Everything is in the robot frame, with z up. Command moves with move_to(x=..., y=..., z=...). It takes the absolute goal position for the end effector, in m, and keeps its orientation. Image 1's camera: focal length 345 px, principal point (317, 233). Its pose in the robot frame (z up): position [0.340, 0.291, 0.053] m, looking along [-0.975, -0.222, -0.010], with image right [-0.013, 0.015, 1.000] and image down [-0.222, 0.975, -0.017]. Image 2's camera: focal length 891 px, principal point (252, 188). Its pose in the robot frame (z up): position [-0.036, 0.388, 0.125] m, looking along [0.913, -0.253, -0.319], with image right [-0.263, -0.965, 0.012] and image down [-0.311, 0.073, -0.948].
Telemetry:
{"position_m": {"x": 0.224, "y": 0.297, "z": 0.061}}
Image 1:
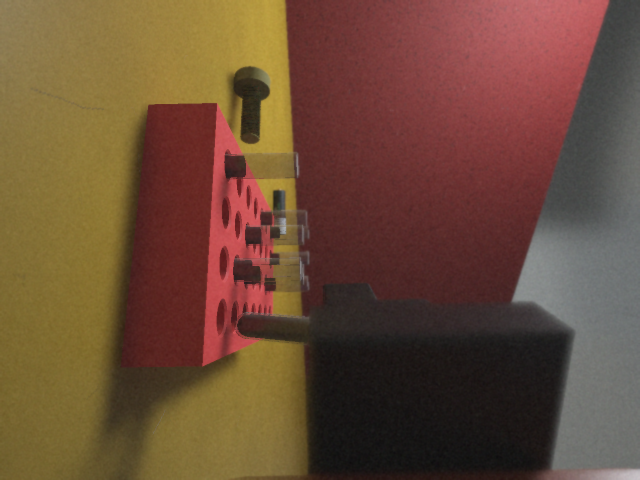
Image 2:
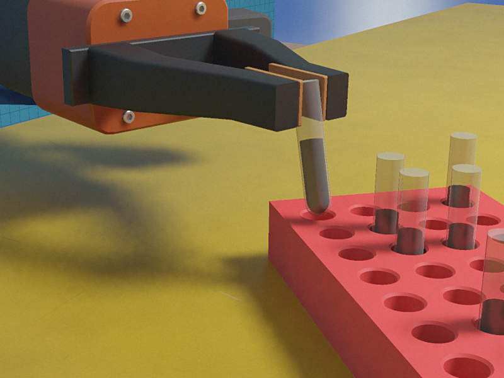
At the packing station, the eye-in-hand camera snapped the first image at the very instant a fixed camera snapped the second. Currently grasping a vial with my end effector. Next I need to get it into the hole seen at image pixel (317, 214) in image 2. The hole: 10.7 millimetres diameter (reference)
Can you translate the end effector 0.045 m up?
move_to(x=0.224, y=0.297, z=0.106)
